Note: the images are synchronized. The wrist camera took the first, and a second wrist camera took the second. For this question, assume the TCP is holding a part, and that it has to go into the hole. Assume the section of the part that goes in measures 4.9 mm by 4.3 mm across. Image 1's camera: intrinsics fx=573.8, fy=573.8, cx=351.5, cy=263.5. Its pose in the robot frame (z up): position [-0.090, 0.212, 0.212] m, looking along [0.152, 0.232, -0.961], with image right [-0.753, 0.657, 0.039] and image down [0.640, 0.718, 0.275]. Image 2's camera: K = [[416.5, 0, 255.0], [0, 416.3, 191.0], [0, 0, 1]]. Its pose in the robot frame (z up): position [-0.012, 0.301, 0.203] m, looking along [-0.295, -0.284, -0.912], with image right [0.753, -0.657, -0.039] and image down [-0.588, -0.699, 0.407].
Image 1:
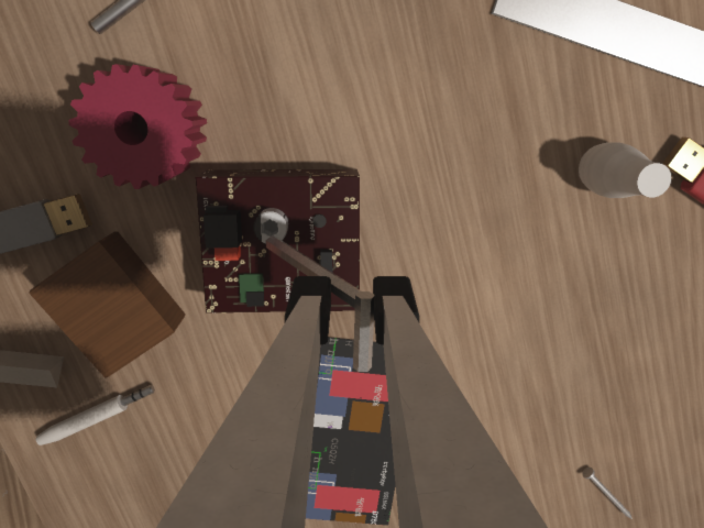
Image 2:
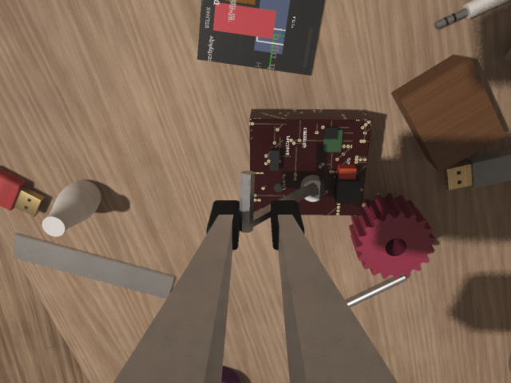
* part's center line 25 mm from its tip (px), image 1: (310, 267)
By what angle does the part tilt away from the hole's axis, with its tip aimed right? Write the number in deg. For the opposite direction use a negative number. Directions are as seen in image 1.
-31
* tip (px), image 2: (313, 187)
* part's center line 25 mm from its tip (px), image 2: (285, 202)
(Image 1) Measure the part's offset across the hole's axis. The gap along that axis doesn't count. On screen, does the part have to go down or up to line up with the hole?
Up
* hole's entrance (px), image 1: (270, 228)
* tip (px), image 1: (271, 242)
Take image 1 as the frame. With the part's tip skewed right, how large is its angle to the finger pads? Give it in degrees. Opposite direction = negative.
-34
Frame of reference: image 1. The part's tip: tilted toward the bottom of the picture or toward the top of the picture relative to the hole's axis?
up
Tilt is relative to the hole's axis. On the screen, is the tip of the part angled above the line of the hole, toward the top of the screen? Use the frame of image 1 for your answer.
Yes
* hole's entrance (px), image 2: (313, 191)
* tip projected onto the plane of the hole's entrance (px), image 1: (272, 239)
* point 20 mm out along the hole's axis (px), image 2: (317, 211)
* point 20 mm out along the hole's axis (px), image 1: (263, 242)
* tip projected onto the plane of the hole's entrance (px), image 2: (312, 183)
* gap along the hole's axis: 4.0 mm
